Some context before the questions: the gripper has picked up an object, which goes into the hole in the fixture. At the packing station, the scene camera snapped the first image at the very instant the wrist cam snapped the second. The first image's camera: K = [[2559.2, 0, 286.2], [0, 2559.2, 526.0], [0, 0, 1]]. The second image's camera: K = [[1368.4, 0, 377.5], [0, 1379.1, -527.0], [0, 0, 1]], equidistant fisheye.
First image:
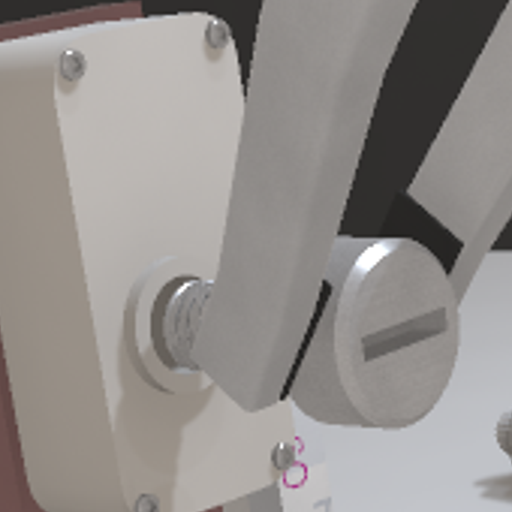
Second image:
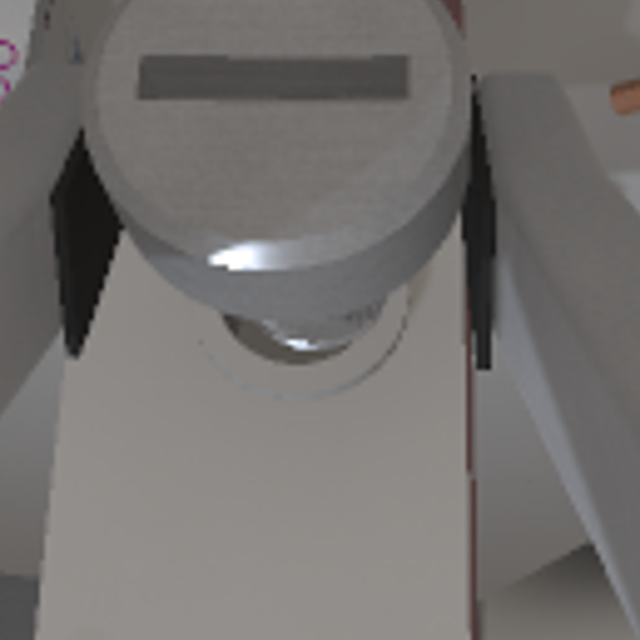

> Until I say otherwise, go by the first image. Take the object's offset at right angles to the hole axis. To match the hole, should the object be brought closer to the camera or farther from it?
Farther
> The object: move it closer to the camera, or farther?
Farther
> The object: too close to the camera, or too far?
Too close
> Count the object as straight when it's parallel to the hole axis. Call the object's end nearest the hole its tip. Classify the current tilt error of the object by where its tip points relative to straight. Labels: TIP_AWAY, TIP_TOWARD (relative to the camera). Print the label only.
TIP_TOWARD
